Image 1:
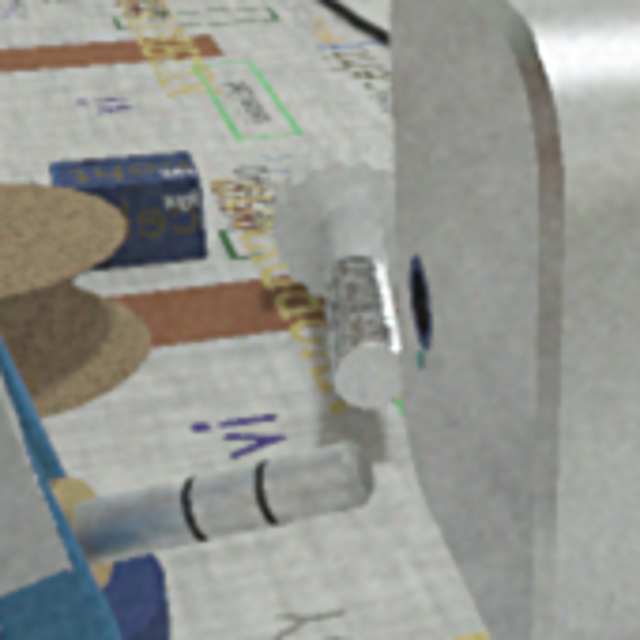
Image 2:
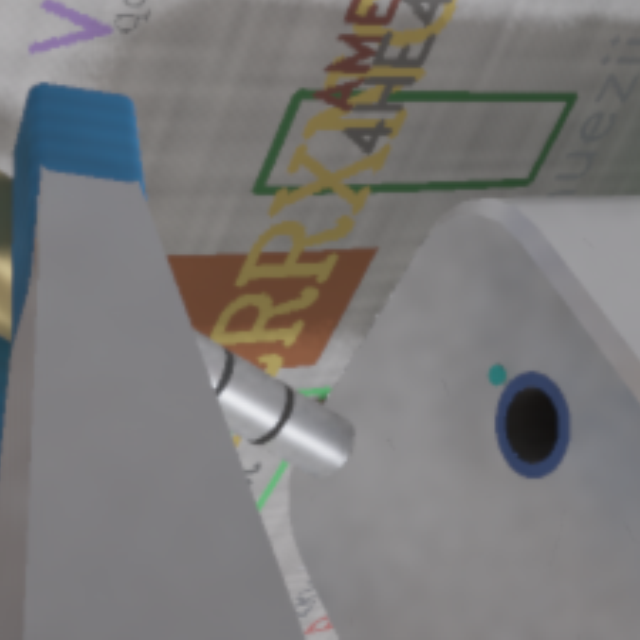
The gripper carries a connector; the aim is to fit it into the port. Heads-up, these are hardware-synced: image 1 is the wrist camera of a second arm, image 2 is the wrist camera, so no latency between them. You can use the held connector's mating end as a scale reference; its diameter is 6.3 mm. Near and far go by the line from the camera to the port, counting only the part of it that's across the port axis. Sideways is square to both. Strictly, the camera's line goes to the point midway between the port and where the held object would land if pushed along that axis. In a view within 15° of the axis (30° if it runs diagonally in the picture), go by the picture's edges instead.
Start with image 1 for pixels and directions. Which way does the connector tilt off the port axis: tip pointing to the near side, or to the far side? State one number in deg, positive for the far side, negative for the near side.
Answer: -28
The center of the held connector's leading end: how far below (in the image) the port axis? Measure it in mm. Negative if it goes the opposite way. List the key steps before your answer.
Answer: Tip at [365, 472], port at [420, 303]
Gap along the axis ≈ 9.0 mm
Pushed straight in, it lands at [457, 459]
Its miss has a component of 159.6 px toward the bottom of the picture
Scale that way ≈ 10.21 px/mm
Offset = 159.6 / 10.21 = 15.6 mm
Answer: 15.6
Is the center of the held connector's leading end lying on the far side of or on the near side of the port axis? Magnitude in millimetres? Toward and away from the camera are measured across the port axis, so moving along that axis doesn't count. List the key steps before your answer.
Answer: Image 1: tip at [365, 472], port at [420, 303]
Image 2: tip at [337, 451], port at [532, 425]
Let g be the gap along the axis, d the offset away from image 1's camera, and s the offset downward in image 1
s ≈ 15.6 mm
In image 1 it looks 7.0 mm out along the axis: 0.98 g + 0.21 d - 0.01 s = 7.0
In image 2 it looks 0.1 mm across the axis (down is positive): -0.9 d - 0.44 s = 0.1
Solving: g = 9.0 mm, d = -7.7 mm
Answer: near side, 7.7 mm
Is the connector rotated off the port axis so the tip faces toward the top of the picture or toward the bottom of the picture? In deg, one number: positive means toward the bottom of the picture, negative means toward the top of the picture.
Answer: -6
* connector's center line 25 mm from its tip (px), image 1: [127, 524]
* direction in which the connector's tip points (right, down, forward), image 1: [0.96, -0.21, -0.20]
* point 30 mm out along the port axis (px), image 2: [240, 459]
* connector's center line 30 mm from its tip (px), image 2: [91, 310]
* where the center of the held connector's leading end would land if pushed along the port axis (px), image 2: [411, 443]
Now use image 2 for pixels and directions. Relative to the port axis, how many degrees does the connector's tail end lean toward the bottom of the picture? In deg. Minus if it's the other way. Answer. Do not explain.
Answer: -28
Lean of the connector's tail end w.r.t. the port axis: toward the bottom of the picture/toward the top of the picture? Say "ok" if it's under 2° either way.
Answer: up
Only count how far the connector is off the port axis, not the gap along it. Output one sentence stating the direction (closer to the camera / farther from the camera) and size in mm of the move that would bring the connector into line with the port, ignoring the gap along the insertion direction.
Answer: Move it 17.5 mm closer to the camera.
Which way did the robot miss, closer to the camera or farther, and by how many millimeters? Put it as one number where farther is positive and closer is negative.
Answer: +17.5 mm
